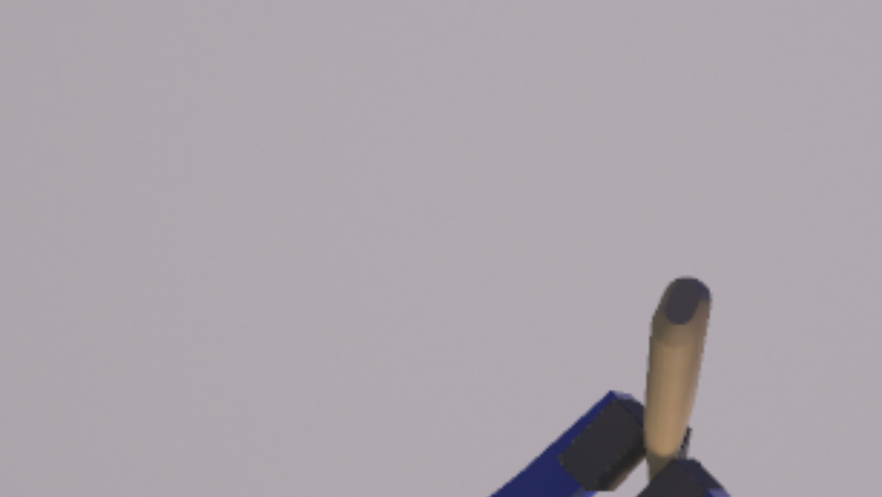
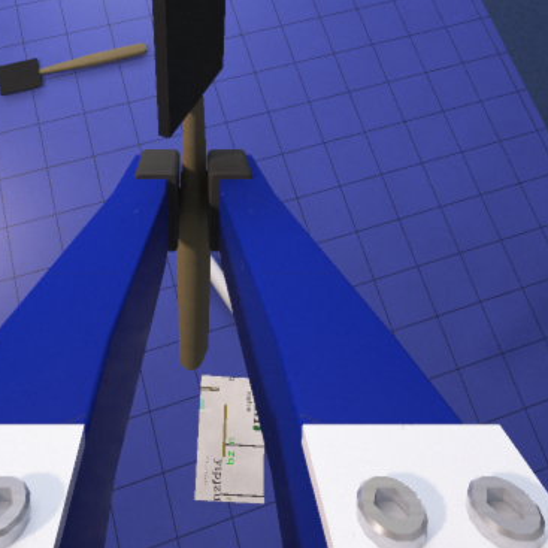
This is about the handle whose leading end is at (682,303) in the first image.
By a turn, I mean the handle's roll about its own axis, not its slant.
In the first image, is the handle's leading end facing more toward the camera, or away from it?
Toward

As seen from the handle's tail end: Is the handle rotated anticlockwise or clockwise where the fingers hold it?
Clockwise

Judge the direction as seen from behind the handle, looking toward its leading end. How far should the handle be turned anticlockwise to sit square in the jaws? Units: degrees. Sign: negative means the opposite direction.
23
